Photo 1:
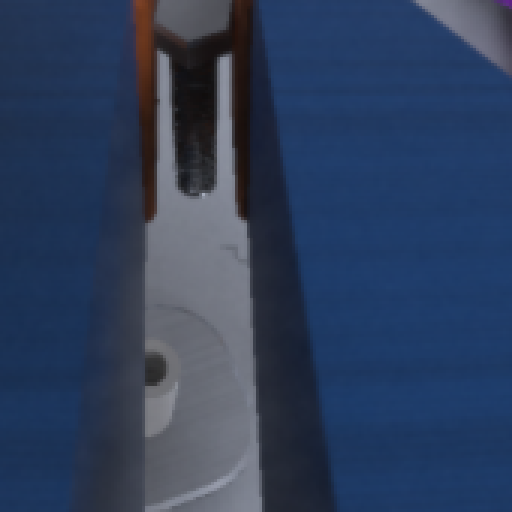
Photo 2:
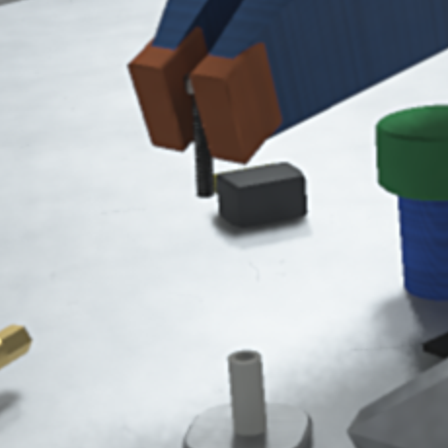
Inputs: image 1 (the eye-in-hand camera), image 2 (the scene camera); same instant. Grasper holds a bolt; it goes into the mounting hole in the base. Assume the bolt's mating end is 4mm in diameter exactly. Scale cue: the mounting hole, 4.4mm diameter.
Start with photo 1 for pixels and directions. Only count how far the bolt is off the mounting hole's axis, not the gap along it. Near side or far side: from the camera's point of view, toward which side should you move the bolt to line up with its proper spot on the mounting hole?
Near side
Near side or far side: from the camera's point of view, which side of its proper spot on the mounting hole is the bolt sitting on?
Far side
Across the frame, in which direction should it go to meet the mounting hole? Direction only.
left
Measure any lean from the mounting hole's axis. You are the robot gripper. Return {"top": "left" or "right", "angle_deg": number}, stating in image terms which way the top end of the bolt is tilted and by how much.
{"top": "left", "angle_deg": 5}
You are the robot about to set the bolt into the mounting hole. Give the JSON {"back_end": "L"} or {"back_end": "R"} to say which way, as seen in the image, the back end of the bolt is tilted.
{"back_end": "L"}
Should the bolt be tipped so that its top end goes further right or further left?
right
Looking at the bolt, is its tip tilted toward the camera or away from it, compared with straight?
toward
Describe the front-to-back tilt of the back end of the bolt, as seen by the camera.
Leaning away from the camera
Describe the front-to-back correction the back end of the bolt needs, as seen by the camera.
Leaning toward the camera
